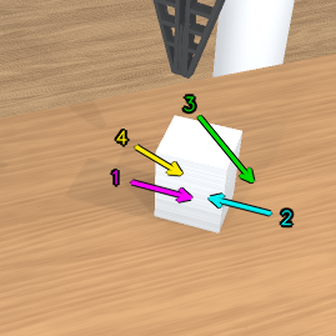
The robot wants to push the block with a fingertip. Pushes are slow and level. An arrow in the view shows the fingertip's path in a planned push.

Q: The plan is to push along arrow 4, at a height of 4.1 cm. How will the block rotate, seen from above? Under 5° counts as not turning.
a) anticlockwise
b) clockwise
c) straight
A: a

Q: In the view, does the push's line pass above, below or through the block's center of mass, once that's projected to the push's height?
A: Below it

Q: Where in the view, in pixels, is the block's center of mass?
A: (196, 175)

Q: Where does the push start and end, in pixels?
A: From (136, 147) to (179, 173)
